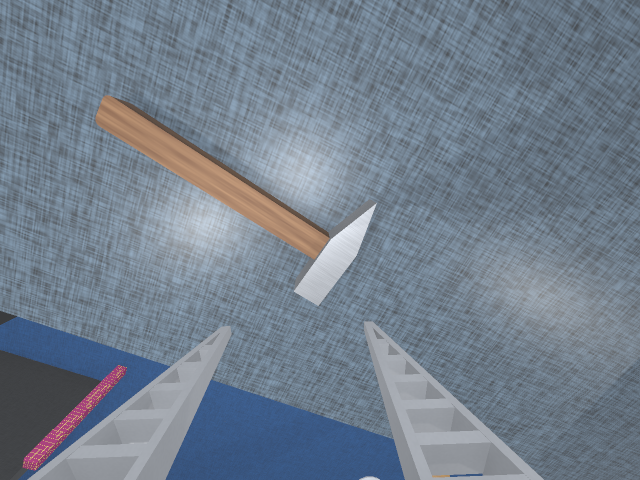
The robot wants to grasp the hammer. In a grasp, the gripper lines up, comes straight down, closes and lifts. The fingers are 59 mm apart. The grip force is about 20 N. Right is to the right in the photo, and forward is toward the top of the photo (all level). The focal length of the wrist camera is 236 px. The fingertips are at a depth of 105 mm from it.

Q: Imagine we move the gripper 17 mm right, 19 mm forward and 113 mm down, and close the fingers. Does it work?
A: No

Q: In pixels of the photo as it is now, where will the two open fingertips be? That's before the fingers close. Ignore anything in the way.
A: (292, 227) and (359, 225)

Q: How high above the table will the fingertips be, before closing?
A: 16 mm

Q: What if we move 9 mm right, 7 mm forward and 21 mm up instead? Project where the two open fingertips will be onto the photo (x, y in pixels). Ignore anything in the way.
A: (235, 351) and (403, 345)

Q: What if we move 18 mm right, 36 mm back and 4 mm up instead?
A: (274, 399) and (399, 395)

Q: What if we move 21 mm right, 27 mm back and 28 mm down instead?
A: (287, 338) and (387, 334)

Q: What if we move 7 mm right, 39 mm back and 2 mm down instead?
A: (254, 394) and (372, 390)
